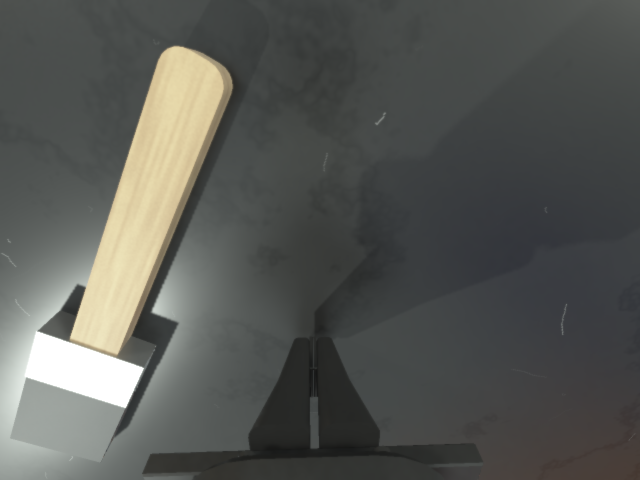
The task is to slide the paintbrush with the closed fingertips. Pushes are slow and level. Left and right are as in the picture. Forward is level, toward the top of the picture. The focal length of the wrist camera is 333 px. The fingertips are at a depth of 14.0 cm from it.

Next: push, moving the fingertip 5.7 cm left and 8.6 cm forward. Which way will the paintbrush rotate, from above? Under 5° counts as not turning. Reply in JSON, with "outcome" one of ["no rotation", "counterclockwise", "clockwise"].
{"outcome": "counterclockwise"}

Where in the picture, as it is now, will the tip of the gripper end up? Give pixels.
[125, 140]
